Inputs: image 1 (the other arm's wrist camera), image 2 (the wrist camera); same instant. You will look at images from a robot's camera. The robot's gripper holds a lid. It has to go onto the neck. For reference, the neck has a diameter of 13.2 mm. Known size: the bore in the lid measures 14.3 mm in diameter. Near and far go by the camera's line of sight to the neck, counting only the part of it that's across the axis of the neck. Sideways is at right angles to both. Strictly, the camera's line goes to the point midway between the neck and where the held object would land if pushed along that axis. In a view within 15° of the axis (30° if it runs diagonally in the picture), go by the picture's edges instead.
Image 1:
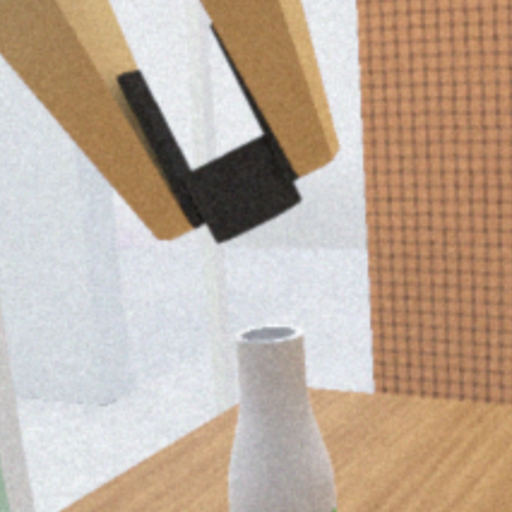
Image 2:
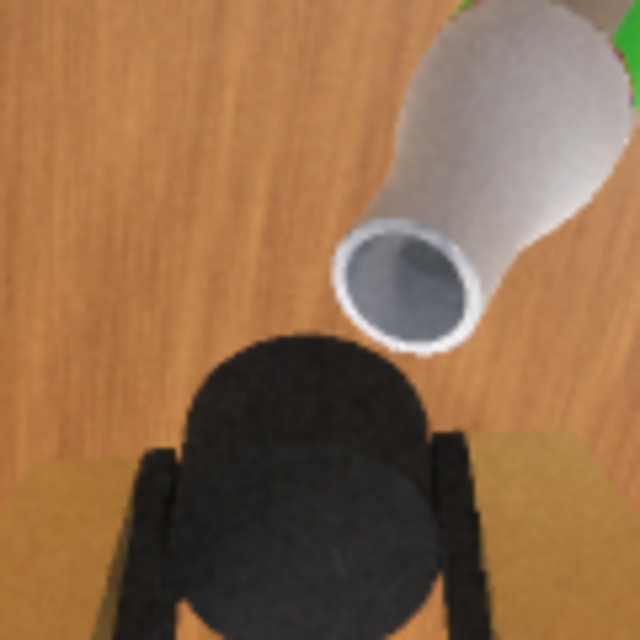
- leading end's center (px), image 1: (259, 221)
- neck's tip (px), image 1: (268, 333)
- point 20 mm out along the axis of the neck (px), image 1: (261, 229)
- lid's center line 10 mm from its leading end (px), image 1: (235, 173)
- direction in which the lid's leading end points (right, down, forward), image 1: [0.43, 0.84, 0.34]
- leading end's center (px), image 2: (307, 438)
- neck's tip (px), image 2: (405, 289)
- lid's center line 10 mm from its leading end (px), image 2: (306, 518)
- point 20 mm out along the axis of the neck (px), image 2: (314, 431)
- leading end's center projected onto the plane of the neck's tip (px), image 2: (405, 285)
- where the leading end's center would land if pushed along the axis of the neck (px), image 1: (267, 333)
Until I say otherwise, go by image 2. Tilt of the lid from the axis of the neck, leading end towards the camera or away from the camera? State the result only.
away
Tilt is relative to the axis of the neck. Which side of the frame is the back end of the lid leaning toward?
Right
